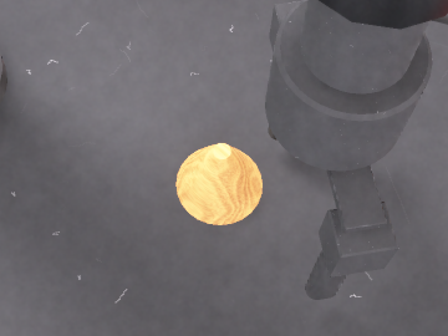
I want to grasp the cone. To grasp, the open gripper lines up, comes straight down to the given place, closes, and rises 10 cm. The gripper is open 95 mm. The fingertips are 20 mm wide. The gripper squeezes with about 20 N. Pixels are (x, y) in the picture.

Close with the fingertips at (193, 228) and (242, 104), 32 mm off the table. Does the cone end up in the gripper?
Yes.
